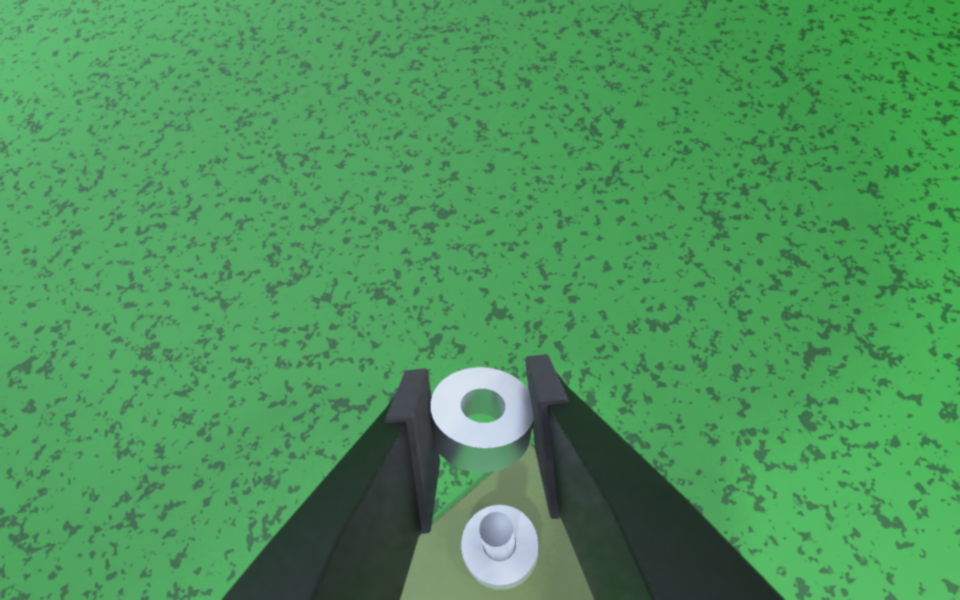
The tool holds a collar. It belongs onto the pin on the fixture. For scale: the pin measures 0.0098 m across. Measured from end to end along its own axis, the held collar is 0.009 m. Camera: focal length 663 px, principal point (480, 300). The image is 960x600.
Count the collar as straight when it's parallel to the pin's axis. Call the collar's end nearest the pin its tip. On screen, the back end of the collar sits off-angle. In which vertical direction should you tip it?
Down

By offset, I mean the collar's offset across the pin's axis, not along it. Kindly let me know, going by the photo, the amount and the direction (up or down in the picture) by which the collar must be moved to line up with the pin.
Down, 12 mm

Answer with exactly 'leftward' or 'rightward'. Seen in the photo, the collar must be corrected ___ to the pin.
rightward

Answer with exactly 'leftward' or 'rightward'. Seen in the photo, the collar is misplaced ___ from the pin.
leftward

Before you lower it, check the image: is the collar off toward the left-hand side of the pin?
Yes

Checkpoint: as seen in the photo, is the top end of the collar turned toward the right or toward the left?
right

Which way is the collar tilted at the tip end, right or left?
Left

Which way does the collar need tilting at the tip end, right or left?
Right
